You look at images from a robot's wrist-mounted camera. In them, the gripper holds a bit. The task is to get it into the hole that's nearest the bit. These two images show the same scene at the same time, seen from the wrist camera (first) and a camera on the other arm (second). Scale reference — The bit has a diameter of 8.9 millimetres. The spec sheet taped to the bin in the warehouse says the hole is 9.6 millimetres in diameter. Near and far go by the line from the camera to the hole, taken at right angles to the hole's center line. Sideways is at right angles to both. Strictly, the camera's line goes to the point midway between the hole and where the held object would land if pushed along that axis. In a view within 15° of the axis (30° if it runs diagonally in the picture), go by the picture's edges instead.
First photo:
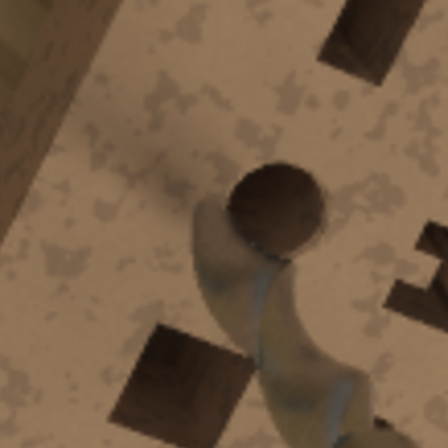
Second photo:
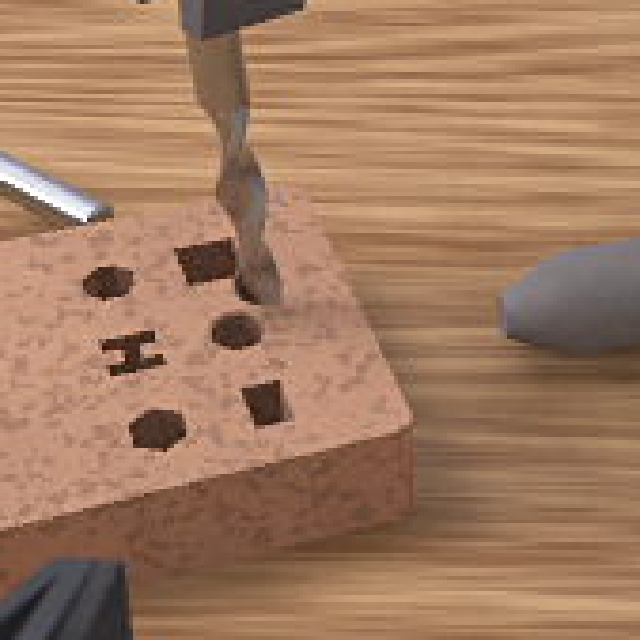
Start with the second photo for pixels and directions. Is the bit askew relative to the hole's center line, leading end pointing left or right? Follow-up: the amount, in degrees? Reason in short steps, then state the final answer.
Leading end at (259, 297)
50 mm back along its center line: (220, 77)
If it were straight, that would be at (238, 72)
The difference has a component of 19.1 px left
At about 6.2 px/mm, that's 19.1 / 6.2 = 3.1 mm
Its back end leans asin(3.1 / 50) = 4° that way, so its leading end points right
So: right, 4 degrees
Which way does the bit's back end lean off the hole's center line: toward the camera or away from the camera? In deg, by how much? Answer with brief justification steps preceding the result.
Leading end at (259, 297)
50 mm back along its center line: (220, 77)
If it were straight, that would be at (238, 72)
The difference has a component of 3.9 px toward the camera
At about 3.49 px/mm, that's 3.9 / 3.49 = 1.1 mm
Its back end leans asin(1.1 / 50) = 1° that way, so its leading end points away from the camera
So: toward, 1 degree
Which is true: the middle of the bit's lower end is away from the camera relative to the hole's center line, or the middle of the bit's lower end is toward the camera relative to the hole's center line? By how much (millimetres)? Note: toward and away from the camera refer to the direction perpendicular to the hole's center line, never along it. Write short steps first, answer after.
The second photo: leading end at (259, 297), hole at (237, 329)
The first photo: leading end at (221, 237), hole at (276, 211)
Let g be the gap along the axis, d the offset away from the second photo's camera, and s the offset to the right in the second photo
s ≈ 4.4 mm
In the second photo it looks 5.5 mm out along the axis: 0.74 g + 0.68 d - 0.01 s = 5.5
In the first photo it looks -5.7 mm across the axis (right is positive): -0.91 d - 0.42 s = -5.7
Solving: g = 3.6 mm, d = 4.2 mm
So: away, 4.2 mm
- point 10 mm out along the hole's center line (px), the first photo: (299, 253)
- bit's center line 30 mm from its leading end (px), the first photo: (312, 384)
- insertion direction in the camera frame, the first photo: [-0.16, -0.31, 0.94]
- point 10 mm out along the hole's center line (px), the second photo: (233, 289)
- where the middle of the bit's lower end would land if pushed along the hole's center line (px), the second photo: (260, 312)
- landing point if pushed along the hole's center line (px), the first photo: (213, 222)
